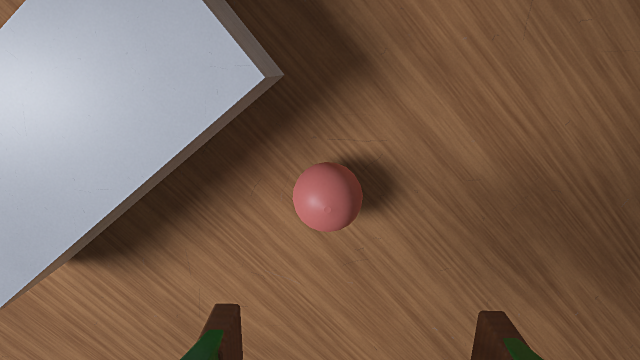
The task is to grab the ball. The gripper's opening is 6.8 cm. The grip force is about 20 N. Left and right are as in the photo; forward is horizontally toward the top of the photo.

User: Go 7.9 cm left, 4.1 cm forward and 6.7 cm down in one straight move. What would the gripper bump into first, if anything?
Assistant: The plastic block
